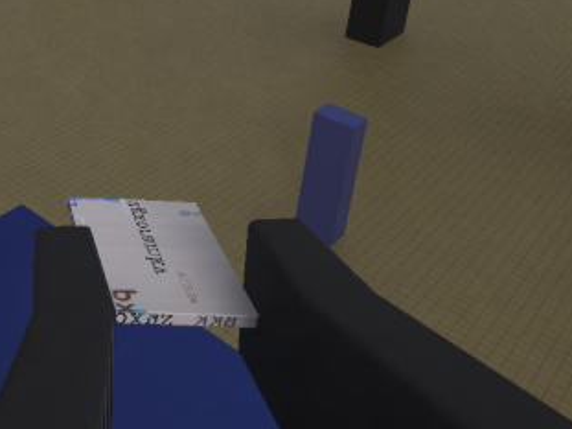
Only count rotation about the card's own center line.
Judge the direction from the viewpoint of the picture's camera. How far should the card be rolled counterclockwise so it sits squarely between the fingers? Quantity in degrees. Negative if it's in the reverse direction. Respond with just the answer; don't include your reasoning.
+5
